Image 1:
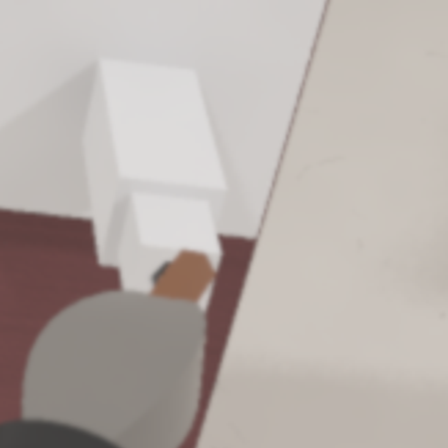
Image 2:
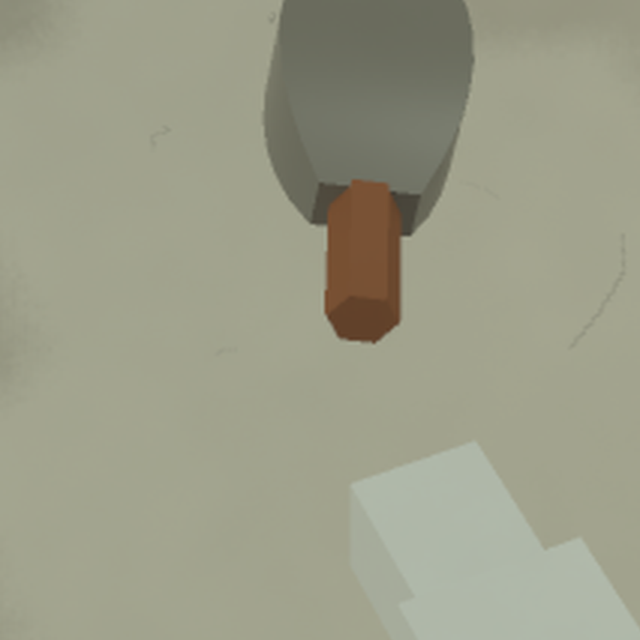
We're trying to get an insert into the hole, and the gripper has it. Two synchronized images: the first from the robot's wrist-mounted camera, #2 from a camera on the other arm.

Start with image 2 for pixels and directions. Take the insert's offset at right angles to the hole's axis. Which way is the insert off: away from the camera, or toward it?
toward
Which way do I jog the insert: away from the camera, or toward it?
away
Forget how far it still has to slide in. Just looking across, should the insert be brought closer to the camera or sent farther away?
farther away
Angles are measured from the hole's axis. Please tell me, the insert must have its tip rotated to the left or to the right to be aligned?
To the right.
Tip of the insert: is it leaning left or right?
Left.
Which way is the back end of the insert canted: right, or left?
It's canted right.
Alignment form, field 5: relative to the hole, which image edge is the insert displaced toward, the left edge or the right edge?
Right edge
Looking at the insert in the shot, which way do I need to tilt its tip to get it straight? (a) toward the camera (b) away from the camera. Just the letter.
b
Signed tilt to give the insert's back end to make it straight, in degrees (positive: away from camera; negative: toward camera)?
-8°
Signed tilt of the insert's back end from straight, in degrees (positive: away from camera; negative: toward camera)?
+8°
